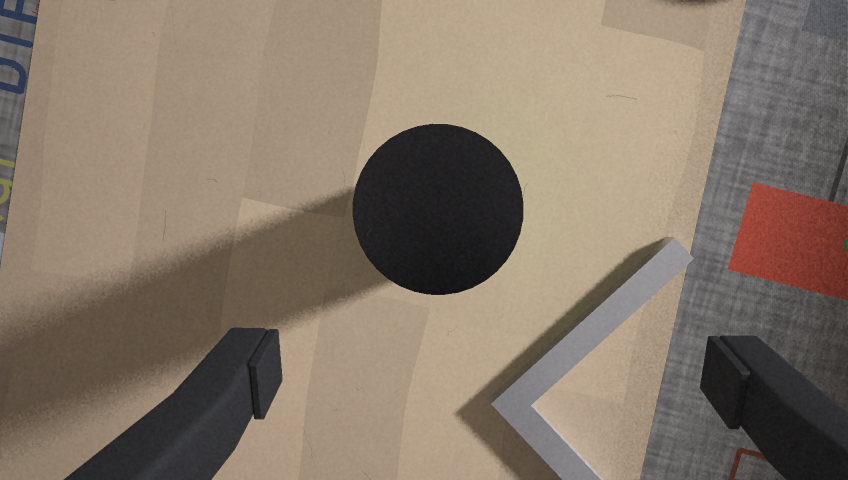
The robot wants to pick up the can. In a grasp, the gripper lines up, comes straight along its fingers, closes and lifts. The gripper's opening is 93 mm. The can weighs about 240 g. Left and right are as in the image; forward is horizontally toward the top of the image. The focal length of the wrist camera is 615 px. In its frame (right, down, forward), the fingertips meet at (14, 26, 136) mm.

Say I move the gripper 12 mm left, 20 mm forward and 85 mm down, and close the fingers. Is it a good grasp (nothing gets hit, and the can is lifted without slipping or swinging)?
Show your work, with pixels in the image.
Open fingertips: (309, 242) and (569, 245)
Their height above the table: 105 mm
Way in: clear.
The fingers overlap it by 32 mm from their tips.
Width at the pads: 50 mm
Once gripped, the pads press on it about 15° from head-on.
Weight: about 240 g
Center of mass: (439, 208)
The pads can hold that.
Answer: Yes
